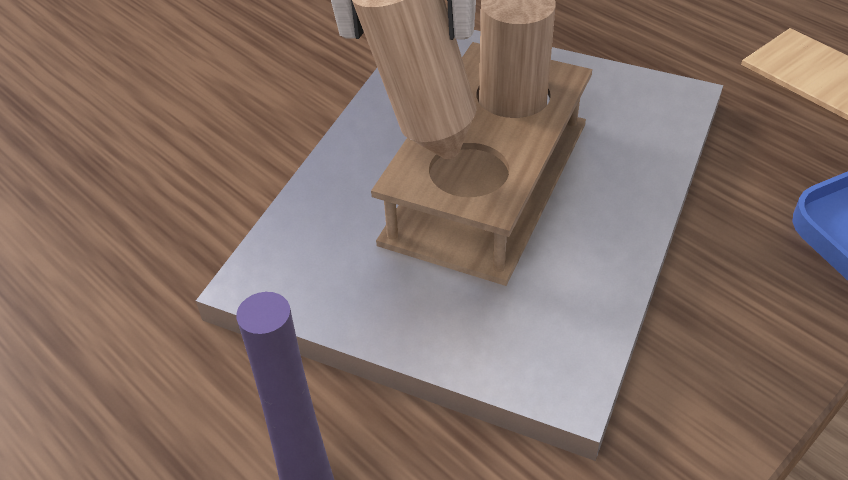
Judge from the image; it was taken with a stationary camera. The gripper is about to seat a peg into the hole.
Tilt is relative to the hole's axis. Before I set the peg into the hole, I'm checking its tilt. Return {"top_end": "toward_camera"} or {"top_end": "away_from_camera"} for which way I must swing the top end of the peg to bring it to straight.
{"top_end": "toward_camera"}

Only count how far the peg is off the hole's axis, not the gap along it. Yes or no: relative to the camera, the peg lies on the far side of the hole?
No

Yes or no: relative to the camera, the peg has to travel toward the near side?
No

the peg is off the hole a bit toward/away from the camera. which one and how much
toward, 3.8 mm

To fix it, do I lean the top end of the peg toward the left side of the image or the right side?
Right side

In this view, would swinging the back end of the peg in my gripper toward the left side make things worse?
Yes

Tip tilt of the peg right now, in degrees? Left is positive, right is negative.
-15°

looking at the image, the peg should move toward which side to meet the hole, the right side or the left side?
the right side

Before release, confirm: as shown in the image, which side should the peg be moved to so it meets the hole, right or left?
Right

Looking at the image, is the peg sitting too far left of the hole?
Yes
